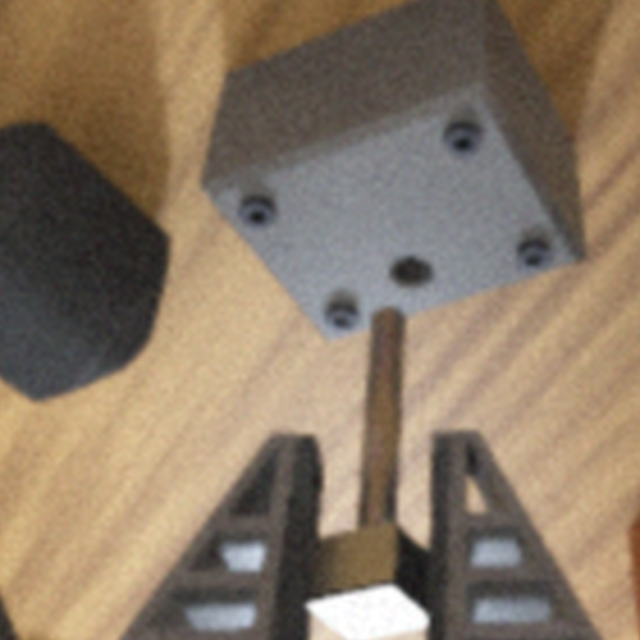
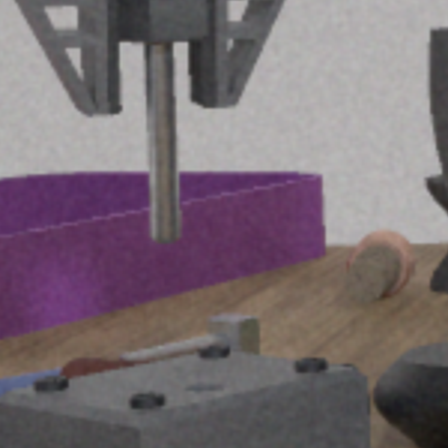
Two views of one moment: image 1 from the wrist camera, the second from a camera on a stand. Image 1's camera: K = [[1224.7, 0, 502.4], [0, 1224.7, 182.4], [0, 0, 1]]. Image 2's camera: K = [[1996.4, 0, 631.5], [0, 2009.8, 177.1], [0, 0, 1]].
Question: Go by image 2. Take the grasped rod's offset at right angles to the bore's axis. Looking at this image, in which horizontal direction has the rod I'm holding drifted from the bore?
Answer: To the left.

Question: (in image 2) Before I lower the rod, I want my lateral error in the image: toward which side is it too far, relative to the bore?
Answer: The left.

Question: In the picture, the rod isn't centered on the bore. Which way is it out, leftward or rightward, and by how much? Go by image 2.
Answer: Leftward, 4 mm

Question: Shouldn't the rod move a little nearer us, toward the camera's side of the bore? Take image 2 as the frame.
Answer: Yes

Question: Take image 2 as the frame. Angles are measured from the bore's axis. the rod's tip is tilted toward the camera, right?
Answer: no

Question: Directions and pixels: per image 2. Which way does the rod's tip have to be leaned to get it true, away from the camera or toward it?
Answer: Toward
